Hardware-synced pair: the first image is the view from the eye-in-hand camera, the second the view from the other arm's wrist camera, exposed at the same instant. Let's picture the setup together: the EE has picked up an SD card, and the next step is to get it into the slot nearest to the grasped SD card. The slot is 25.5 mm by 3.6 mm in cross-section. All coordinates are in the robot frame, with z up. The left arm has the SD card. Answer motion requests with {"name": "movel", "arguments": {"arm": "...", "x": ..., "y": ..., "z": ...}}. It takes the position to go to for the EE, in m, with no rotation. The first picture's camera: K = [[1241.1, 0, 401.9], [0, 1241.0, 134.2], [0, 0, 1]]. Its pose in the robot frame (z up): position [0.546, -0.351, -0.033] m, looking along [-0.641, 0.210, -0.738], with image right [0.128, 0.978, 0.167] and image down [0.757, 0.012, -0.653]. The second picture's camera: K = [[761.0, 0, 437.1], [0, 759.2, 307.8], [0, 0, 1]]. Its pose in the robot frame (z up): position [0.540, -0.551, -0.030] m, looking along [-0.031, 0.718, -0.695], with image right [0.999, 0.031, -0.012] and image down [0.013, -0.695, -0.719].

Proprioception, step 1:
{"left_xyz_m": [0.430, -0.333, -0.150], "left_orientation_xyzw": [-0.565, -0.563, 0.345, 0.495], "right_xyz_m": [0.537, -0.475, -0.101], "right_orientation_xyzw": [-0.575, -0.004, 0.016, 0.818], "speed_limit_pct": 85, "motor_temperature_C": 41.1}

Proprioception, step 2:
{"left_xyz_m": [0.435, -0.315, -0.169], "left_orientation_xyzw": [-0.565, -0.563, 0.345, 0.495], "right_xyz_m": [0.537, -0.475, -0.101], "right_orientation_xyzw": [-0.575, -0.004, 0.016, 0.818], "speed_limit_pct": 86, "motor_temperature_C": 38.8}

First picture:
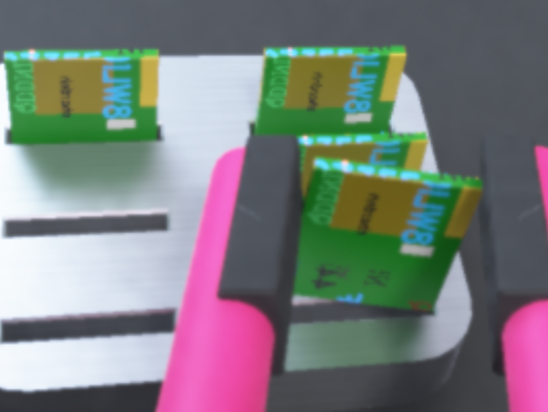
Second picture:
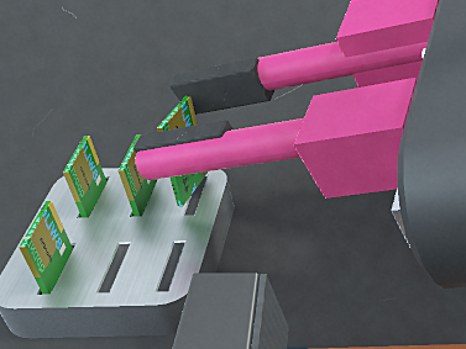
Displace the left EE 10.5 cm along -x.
{"name": "movel", "arguments": {"arm": "left", "x": 0.330, "y": -0.315, "z": -0.169}}
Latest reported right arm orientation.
[-0.575, -0.004, 0.016, 0.818]
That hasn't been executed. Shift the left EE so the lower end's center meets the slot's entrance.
{"name": "movel", "arguments": {"arm": "left", "x": 0.435, "y": -0.315, "z": -0.171}}
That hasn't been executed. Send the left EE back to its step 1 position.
{"name": "movel", "arguments": {"arm": "left", "x": 0.430, "y": -0.333, "z": -0.150}}
